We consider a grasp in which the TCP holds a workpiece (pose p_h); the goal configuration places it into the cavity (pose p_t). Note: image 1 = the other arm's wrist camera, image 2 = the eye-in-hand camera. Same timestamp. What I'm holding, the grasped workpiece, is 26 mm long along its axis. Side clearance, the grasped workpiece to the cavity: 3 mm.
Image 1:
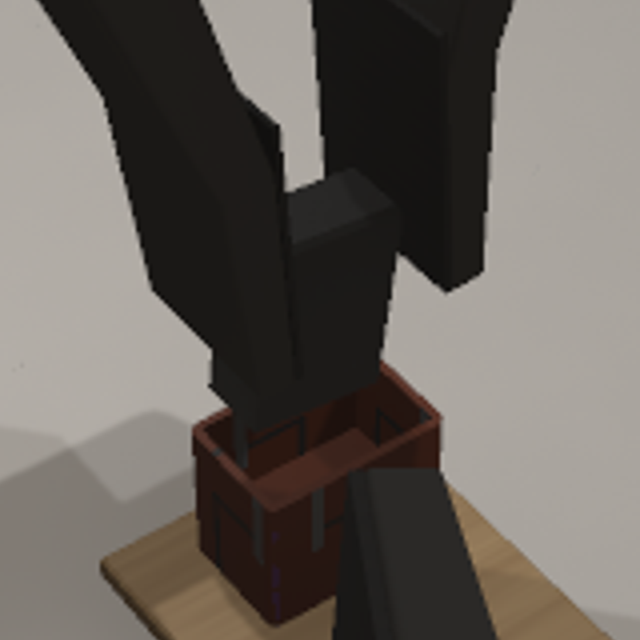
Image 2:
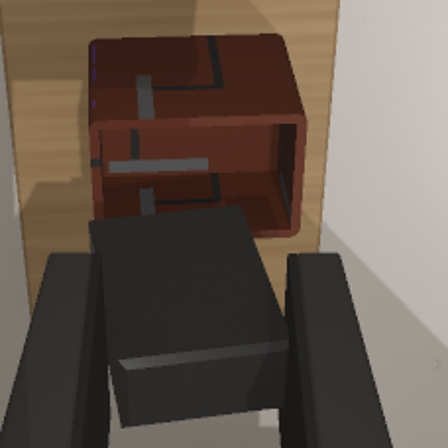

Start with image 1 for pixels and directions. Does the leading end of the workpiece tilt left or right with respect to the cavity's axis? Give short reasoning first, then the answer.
Leading end at x=292, y=389
20 mm back along its center line: x=309, y=254
If it were straight, that would be at x=291, y=261
The difference has a component of 17.8 px right
At about 9.04 px/mm, that's 17.8 / 9.04 = 2.0 mm
Its rear end leans asin(2.0 / 20) = 6° that way, so its leading end points left
Answer: left

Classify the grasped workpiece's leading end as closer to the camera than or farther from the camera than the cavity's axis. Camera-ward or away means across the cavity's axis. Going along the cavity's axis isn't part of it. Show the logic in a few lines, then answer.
Image 1: leading end at x=292, y=389, cavity at x=316, y=423
Image 2: leading end at x=164, y=242, cavity at x=198, y=181
Let g be the gap along the axis, d the offset away from image 1's camera, and s the offset to the right in image 1
s ≈ -2.8 mm
In image 1 it looks 4.0 mm out along the axis: 0.7 g + 0.72 d + 0.01 s = 4.0
In image 2 it looks 6.5 mm out along the axis: 0.53 g - 0.63 d + 0.57 s = 6.5
Solving: g = 10.2 mm, d = -4.3 mm
Answer: closer

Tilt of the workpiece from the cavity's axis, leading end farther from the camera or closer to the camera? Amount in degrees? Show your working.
Leading end at x=292, y=389
20 mm back along its center line: x=309, y=254
If it were straight, that would be at x=291, y=261
The difference has a component of 7.2 px farther from the camera
At about 6.06 px/mm, that's 7.2 / 6.06 = 1.2 mm
Its rear end leans asin(1.2 / 20) = 3° that way, so its leading end points closer to the camera
Answer: 3 degrees closer
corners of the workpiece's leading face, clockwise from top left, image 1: x=217, y=394, x=328, y=347, x=368, y=385, x=255, y=433
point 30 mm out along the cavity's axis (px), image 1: x=316, y=236
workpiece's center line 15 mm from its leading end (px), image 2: x=187, y=320
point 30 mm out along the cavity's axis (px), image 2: x=219, y=334
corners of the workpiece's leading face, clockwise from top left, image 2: x=94, y=222, x=232, y=207, x=231, y=261, x=97, y=276
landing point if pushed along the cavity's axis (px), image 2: x=160, y=195
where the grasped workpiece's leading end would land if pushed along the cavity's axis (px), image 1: x=293, y=449

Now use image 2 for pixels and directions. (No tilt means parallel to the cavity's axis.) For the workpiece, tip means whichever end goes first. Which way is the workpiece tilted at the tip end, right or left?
Left
